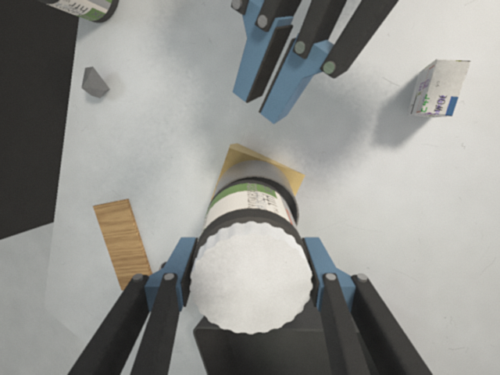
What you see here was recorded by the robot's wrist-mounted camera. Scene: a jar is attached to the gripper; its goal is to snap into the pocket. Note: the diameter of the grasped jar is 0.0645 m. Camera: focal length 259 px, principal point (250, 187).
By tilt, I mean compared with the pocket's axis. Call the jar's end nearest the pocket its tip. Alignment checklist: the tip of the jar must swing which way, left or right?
right
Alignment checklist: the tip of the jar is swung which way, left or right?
left
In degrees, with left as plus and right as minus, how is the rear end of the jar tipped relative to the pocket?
-2°
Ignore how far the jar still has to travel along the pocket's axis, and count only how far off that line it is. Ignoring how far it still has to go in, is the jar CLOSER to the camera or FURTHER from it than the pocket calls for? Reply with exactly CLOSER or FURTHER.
CLOSER
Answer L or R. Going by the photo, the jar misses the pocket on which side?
L
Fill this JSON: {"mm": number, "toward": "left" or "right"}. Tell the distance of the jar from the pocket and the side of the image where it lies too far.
{"mm": 4.8, "toward": "left"}
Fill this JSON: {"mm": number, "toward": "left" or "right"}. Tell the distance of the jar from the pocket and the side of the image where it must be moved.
{"mm": 4.8, "toward": "right"}
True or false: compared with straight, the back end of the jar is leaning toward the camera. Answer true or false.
true
